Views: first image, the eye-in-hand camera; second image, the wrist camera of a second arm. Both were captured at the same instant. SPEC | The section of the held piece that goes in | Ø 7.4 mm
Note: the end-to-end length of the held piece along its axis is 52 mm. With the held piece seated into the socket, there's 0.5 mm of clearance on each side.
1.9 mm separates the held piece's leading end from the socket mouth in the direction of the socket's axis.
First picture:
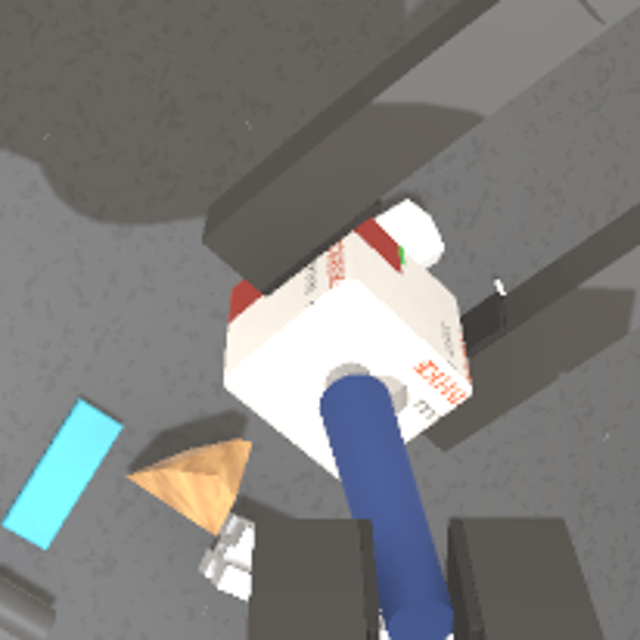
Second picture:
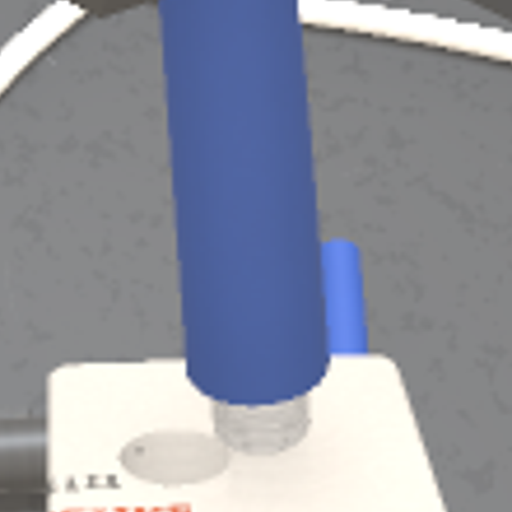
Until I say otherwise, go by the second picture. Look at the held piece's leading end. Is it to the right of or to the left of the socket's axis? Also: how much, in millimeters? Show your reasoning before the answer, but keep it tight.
Tip at [262, 426], socket at [175, 456]
Gap along the axis ≈ 1.9 mm
Pushed straight in, it lands at [261, 448]
Its miss has a component of 86.9 px to the right
Scale that way ≈ 13.15 px/mm
Offset = 86.9 / 13.15 = 6.6 mm
So: 6.6 mm right

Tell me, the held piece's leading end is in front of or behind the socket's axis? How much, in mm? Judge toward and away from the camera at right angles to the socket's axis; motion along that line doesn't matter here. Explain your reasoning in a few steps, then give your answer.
The second picture: tip at [262, 426], socket at [175, 456]
The first picture: tip at [348, 382], socket at [381, 397]
Let g be the gap along the axis, d the offset away from the second picture's camera, and s the offset to the right in the second picture
s ≈ 6.6 mm
In the second picture it looks 2.2 mm out along the axis: 0.86 g + 0.5 d - 0.01 s = 2.2
In the first picture it looks -4.8 mm across the axis (right is positive): -0.83 d - 0.55 s = -4.8
Solving: g = 1.8 mm, d = 1.4 mm
So: 1.4 mm behind

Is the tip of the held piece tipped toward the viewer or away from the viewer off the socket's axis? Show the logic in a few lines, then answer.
If it were straight, the held piece would be seen about 61° from end-on
It's seen about 54° from end-on
Its rear end leans 61 - 54 = 7° toward the viewer, so its tip points away from the viewer
So: Away

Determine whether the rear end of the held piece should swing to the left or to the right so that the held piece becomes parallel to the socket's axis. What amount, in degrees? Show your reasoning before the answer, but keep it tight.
Tip at [262, 426]
30 mm back along its center line: [234, 69]
If it were straight, that would be at [266, 48]
The difference has a component of 33.0 px to the left
At about 14.69 px/mm, that's 33.0 / 14.69 = 2.2 mm
Its rear end leans asin(2.2 / 30) = 4° that way, so its tip points to the right
So: 4° right
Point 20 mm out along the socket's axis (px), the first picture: [388, 480]
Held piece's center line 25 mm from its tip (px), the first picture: [379, 485]
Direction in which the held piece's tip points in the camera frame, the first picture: [-0.16, -0.66, 0.73]
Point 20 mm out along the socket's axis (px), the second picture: [172, 213]
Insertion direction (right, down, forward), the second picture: [0.03, 0.84, 0.55]
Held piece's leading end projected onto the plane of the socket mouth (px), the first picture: [348, 374]
